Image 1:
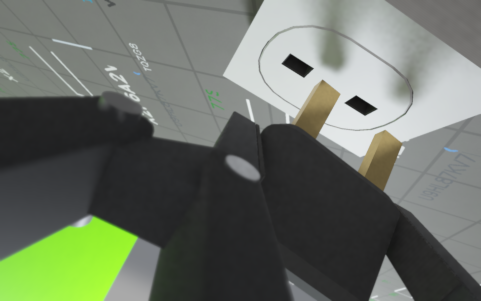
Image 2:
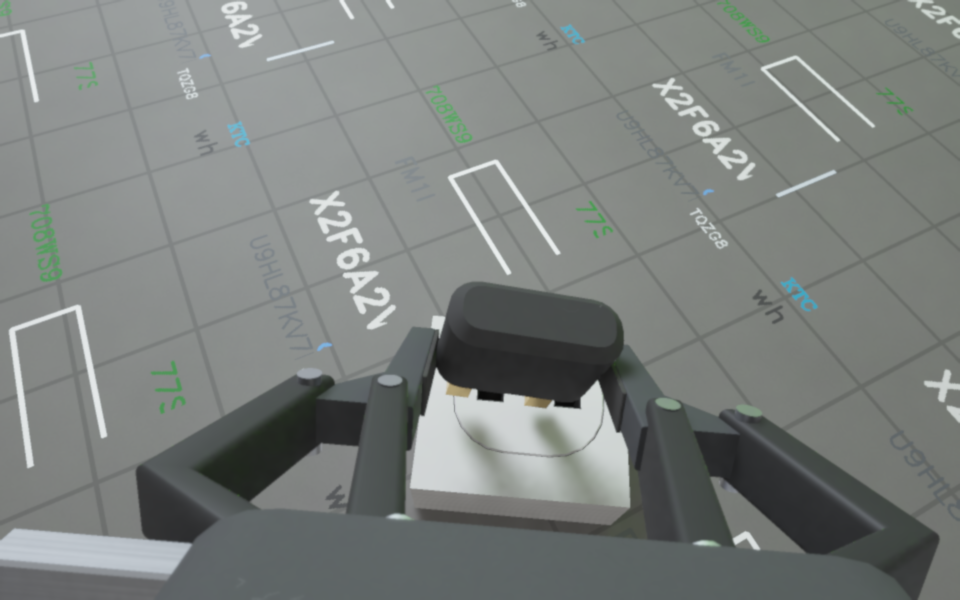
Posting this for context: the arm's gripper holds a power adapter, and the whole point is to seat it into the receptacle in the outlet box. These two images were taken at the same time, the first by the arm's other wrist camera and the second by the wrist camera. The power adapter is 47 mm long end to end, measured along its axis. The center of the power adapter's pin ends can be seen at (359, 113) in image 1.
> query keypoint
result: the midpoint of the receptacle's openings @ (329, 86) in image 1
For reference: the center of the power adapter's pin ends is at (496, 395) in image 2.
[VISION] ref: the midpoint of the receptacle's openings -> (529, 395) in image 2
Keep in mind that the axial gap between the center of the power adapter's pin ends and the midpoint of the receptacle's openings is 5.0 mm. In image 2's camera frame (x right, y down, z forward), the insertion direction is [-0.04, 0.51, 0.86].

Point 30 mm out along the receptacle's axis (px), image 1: (295, 179)
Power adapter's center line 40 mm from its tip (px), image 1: (294, 242)
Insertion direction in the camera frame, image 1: [0.39, -0.84, 0.38]
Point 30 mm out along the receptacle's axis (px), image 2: (542, 349)
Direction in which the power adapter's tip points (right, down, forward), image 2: [-0.18, 0.49, 0.85]
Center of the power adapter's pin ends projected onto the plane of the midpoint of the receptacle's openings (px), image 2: (495, 402)
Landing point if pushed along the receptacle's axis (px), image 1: (363, 99)
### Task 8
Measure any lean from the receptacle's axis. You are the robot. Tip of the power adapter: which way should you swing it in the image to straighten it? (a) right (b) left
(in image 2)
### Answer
a
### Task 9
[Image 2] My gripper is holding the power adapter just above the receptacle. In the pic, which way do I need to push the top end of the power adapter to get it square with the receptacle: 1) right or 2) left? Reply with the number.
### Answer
2
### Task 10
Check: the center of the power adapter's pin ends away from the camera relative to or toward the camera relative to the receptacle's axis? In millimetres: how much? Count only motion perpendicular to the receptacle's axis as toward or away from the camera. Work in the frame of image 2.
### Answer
Toward, 4.3 mm
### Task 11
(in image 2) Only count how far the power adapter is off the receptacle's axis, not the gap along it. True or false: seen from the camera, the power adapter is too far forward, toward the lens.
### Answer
True
